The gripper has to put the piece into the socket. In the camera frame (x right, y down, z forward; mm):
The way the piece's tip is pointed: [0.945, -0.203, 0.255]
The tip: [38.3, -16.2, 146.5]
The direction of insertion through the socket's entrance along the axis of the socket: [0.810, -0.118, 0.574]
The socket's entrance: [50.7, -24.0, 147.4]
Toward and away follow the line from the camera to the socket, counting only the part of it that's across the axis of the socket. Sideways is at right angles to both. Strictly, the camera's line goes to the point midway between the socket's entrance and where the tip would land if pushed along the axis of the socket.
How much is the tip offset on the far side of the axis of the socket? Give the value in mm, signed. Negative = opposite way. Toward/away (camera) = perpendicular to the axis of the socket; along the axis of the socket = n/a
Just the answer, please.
6
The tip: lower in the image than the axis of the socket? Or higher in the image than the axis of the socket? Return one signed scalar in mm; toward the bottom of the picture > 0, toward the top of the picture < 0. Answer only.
7
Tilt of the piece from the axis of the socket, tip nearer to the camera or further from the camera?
Nearer
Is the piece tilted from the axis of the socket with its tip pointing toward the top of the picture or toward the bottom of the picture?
Up
